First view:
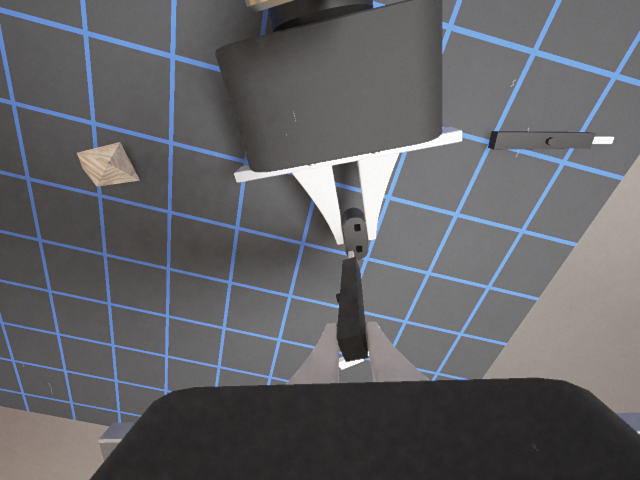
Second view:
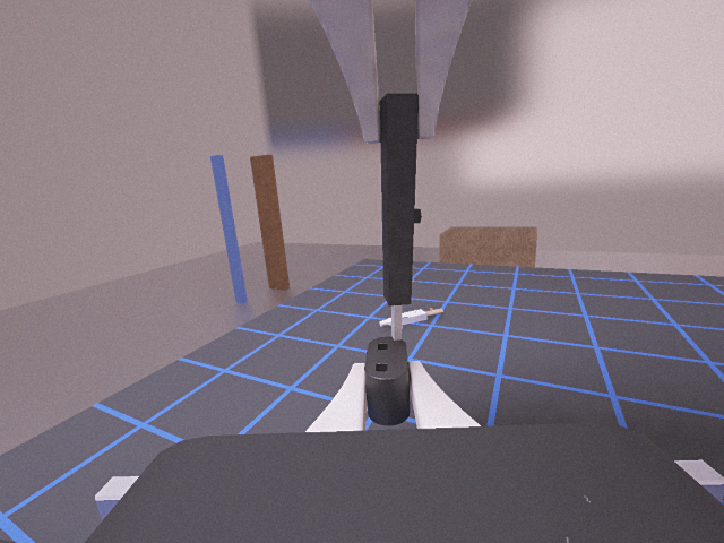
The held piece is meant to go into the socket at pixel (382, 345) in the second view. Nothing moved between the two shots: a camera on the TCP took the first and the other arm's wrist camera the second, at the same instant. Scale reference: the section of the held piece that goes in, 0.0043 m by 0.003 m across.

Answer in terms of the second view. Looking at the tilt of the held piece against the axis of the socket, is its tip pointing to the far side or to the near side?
far side
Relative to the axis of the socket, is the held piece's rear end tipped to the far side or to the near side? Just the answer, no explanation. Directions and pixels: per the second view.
near side
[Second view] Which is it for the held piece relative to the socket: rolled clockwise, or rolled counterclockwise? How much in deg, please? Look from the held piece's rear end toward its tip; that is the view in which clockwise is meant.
Unclear from this view: probably between 12° clockwise and 28° counterclockwise. I'd look again from closer, or from another side.
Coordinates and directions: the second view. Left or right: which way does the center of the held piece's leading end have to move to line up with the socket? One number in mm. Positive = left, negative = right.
5.4
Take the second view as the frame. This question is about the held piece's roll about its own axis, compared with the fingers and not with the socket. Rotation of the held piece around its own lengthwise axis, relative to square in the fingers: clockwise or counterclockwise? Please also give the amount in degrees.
Hard to tell from this view: somewhere between 2° clockwise and 38° counterclockwise. A closer look or another angle would help.
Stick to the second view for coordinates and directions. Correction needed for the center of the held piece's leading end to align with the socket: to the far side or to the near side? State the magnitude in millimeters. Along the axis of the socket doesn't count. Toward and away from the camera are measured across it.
1.2 mm to the near side
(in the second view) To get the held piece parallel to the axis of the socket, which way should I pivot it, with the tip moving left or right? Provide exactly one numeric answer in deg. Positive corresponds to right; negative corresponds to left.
3
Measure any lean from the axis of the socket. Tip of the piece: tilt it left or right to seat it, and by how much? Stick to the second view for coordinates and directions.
Right by 3°
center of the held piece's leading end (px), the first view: [351, 253]
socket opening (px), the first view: [359, 249]
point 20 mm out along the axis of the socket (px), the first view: [362, 265]
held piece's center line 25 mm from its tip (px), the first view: [351, 274]
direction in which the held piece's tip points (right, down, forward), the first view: [0.09, -0.41, 0.91]
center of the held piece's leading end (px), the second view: [396, 337]
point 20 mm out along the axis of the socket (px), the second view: [379, 295]
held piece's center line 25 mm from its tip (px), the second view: [397, 274]
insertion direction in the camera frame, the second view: [0.07, 0.97, 0.25]
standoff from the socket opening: 2.7 mm
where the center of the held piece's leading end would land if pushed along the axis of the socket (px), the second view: [396, 344]
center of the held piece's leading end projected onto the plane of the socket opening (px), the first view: [351, 251]
